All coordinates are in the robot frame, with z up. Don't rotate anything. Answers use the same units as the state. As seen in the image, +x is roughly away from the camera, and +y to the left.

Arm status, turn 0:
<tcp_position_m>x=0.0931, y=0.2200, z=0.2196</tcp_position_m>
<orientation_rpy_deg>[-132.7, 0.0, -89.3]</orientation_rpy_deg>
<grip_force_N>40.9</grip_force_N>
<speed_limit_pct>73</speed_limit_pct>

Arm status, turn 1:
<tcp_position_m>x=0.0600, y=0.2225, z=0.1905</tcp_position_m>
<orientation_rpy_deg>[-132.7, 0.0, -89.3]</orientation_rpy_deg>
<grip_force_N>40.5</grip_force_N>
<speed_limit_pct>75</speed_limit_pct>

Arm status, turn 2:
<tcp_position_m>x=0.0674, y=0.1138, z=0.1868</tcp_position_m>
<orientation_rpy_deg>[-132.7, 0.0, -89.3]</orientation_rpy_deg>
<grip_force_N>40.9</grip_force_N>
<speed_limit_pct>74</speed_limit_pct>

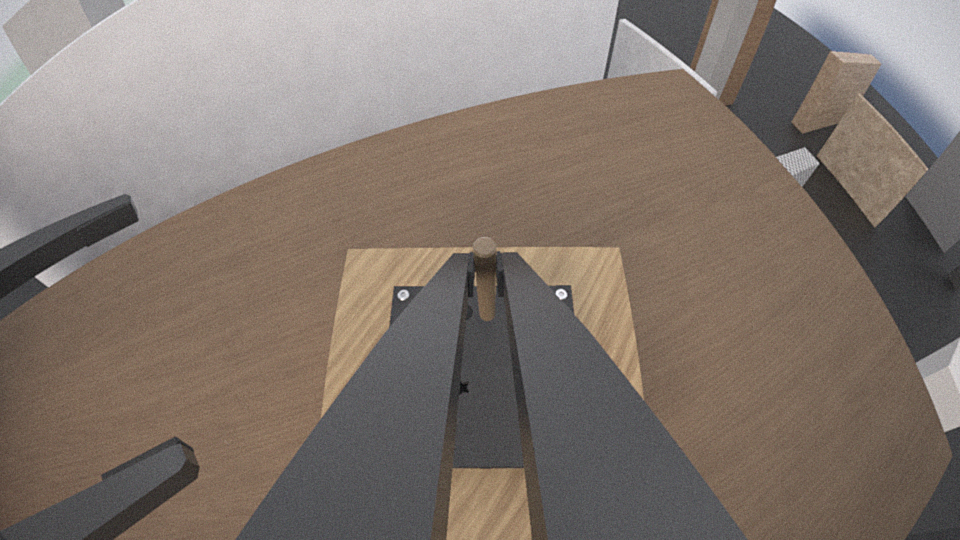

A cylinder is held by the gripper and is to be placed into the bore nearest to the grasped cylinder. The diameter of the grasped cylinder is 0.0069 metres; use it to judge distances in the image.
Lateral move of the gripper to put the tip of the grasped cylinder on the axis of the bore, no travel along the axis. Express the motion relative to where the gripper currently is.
x=0.0044, y=0.0111, z=0.0000

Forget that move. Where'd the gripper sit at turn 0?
x=0.0931, y=0.2200, z=0.2196
